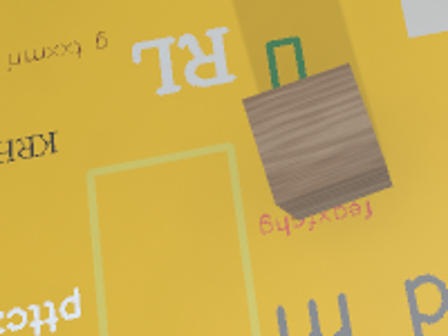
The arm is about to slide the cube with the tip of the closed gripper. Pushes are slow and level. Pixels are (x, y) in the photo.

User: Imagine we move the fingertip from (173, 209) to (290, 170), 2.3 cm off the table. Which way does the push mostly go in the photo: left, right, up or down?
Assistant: right

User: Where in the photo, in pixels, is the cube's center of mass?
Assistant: (322, 145)

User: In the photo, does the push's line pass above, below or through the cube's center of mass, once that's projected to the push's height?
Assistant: Below it

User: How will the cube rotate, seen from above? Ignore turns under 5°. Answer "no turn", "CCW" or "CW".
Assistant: CCW
